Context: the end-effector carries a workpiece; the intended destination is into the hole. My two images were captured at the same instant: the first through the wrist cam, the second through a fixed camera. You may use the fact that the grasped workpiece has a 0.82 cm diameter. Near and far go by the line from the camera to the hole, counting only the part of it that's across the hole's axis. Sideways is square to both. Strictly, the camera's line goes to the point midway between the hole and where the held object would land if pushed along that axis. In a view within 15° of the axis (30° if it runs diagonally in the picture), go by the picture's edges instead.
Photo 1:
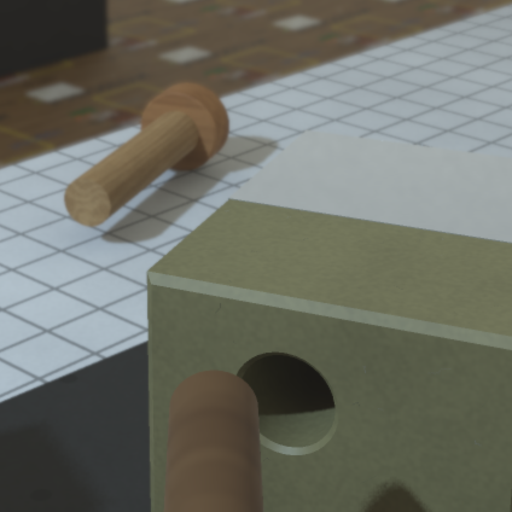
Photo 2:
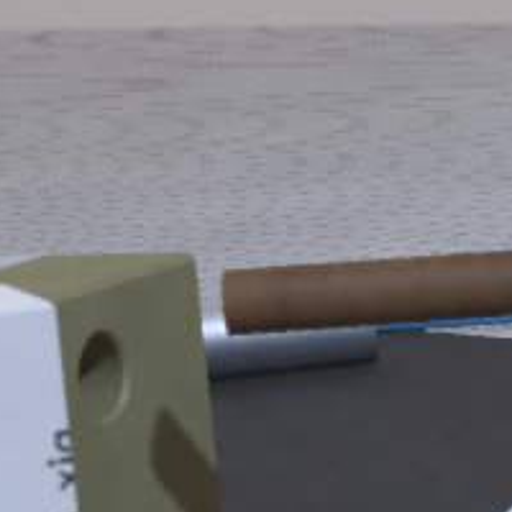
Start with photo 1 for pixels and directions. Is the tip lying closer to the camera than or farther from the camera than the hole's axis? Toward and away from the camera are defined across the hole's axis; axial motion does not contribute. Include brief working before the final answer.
Photo 1: tip at (213, 409), hole at (284, 404)
Photo 2: tip at (227, 303), hole at (104, 376)
Let g be the gap along the axis, d the offset away from photo 1's camera, and s the offset to the right in photo 1
s ≈ -5.0 mm
In photo 1 it looks 4.5 mm out along the axis: 0.57 g + 0.82 d + 0.02 s = 4.5
In photo 2 it looks 15.0 mm out along the axis: 0.84 g - 0.21 d + 0.5 s = 15.0
Solving: g = 18.9 mm, d = -7.6 mm
=> Closer
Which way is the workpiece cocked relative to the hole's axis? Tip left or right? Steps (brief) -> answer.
Tip at (213, 409)
10 mm back along its center line: (213, 468)
If it were straight, that would be at (167, 462)
The difference has a component of 39.2 px right
At about 11.69 px/mm, that's 39.2 / 11.69 = 3.4 mm
Its rear end leans asin(3.4 / 10) = 20° that way, so its tip points left
=> Left
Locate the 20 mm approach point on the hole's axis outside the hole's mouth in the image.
(208, 500)
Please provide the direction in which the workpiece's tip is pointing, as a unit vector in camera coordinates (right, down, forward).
[0.00, -0.36, 0.93]
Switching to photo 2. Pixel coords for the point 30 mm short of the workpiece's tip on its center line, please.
(469, 285)
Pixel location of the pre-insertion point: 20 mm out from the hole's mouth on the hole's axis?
(241, 375)
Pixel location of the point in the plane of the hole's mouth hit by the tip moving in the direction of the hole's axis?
(96, 305)
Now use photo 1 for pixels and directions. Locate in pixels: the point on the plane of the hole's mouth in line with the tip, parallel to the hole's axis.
(286, 325)
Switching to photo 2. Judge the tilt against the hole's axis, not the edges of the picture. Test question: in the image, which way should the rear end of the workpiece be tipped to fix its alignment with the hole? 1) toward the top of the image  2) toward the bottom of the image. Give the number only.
2
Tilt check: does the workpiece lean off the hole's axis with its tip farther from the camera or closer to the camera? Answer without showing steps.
Closer
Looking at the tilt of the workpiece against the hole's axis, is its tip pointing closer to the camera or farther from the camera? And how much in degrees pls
Closer, 23°
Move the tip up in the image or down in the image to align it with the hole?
Down
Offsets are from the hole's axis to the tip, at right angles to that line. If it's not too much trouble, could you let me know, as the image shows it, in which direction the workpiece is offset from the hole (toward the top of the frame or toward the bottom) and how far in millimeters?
Toward the top of the frame, 9.0 mm
